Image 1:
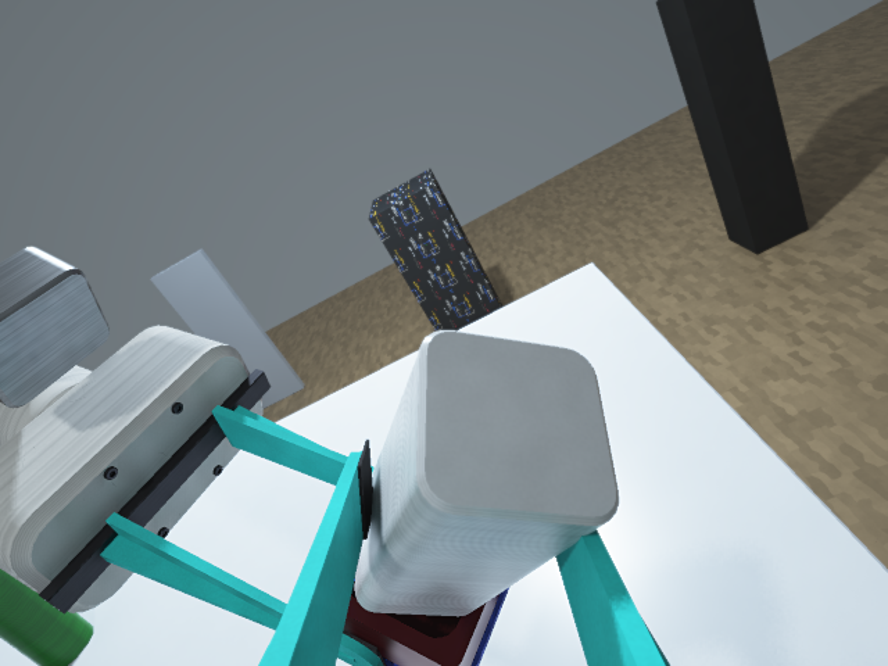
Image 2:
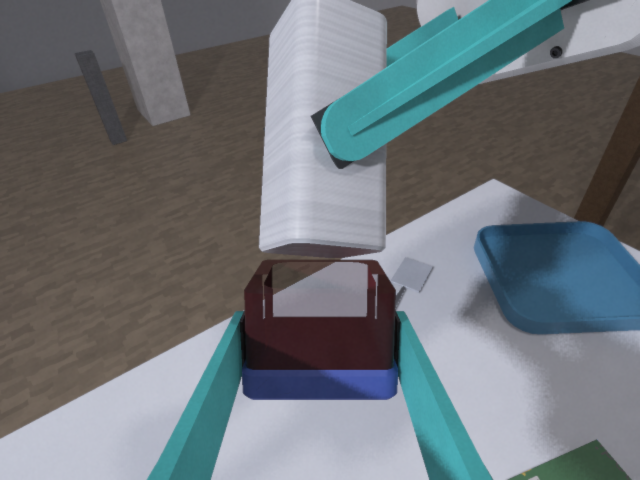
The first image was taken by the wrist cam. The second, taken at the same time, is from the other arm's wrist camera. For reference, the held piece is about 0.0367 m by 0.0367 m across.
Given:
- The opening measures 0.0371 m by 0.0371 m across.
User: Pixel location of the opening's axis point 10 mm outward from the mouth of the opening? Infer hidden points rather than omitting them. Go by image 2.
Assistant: (320, 246)
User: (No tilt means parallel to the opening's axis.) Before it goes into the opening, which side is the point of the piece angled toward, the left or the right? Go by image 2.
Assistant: It's angled toward the left.
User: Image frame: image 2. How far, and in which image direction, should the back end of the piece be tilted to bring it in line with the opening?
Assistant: 2° to the left
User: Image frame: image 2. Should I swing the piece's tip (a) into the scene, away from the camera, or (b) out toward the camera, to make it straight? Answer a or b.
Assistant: a
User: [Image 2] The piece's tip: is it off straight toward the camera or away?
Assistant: Toward, by 18°.
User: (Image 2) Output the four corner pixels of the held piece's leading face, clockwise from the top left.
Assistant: (258, 252), (295, 241), (388, 250), (337, 258)
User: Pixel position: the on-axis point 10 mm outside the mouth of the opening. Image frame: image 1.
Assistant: (418, 545)
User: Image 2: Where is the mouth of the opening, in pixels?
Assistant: (320, 273)
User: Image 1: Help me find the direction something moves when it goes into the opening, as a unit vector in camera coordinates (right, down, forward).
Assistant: [0.03, 0.72, 0.70]
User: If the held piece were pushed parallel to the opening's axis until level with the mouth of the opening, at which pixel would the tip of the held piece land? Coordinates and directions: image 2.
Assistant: (320, 273)
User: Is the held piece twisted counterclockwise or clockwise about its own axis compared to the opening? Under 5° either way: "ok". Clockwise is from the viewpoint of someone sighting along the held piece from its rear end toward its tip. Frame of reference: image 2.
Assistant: Counterclockwise
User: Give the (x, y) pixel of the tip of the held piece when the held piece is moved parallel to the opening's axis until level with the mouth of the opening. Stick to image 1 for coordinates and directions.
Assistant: (420, 560)
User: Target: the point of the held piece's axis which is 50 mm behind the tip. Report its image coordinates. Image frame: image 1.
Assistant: (462, 489)
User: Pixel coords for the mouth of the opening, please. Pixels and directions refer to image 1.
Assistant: (420, 560)
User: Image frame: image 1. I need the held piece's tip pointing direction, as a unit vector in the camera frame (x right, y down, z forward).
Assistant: [-0.24, 0.57, 0.78]
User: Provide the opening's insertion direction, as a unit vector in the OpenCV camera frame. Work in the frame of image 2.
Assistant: [0.00, 0.99, 0.17]
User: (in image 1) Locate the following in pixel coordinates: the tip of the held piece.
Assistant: (418, 548)
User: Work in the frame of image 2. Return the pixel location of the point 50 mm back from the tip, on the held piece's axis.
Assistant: (323, 119)
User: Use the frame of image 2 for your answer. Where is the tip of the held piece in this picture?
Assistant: (320, 251)
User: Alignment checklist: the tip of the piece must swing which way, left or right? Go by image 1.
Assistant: right
